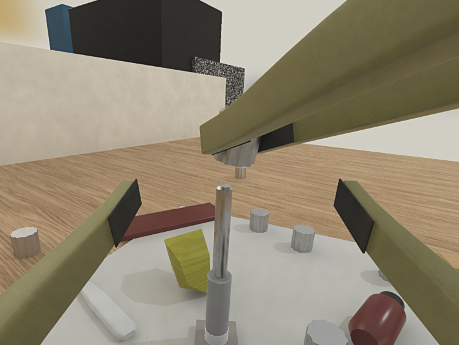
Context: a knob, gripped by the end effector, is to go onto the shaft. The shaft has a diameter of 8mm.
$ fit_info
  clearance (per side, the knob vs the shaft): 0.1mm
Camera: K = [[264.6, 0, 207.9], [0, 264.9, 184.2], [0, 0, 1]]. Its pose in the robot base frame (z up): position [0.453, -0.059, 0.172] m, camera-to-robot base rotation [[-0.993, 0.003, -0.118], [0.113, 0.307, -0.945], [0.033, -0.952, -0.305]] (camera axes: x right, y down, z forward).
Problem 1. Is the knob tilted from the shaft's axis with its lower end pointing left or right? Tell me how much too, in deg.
left, 9 degrees
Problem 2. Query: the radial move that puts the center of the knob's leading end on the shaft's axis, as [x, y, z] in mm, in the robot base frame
[3.4, 0.7, 0.0]
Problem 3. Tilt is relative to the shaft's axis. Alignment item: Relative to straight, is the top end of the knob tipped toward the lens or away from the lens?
The top end is tipped 9° toward the lens.
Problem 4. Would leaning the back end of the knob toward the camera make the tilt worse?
Yes
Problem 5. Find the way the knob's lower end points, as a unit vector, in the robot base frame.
[0.12, -0.19, -0.97]
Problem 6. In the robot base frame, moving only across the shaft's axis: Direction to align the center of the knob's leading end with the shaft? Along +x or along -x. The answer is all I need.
+x
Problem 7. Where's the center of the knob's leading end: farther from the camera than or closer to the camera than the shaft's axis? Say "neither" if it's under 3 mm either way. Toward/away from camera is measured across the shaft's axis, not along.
neither
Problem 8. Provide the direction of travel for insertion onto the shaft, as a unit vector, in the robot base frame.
[0.00, 0.00, -1.00]
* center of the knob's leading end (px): (232, 157)
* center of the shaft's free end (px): (224, 185)
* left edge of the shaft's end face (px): (218, 185)
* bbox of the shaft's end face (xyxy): [218, 183, 230, 187]
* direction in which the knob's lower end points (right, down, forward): [-0.18, 0.87, 0.46]
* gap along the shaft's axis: 13.4 mm
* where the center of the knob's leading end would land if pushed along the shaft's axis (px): (231, 185)
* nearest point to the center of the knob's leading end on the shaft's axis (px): (225, 158)
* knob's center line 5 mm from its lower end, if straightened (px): (233, 147)
